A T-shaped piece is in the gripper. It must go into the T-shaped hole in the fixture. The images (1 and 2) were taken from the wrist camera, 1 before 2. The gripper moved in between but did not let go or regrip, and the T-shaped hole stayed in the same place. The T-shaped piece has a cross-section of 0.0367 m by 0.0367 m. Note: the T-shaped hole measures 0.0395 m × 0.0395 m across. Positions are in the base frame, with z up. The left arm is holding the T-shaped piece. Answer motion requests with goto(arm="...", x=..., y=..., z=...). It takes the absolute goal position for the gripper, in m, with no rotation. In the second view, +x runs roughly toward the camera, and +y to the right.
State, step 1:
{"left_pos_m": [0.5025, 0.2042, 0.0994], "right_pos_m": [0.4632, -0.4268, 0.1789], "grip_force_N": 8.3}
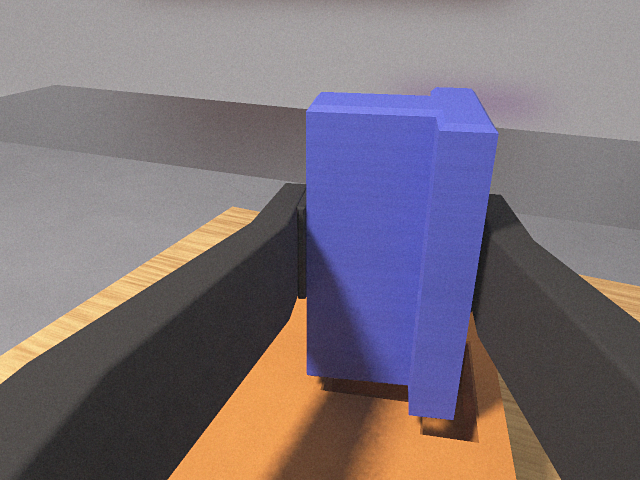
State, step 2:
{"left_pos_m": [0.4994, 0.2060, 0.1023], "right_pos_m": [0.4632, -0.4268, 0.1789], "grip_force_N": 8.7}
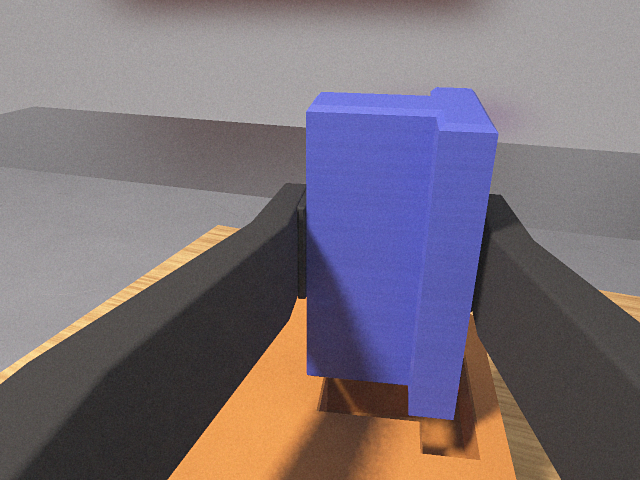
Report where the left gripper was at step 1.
[0.5025, 0.2042, 0.0994]

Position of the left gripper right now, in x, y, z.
[0.4994, 0.2060, 0.1023]

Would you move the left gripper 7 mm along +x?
goto(arm="left", x=0.5064, y=0.2060, z=0.1023)
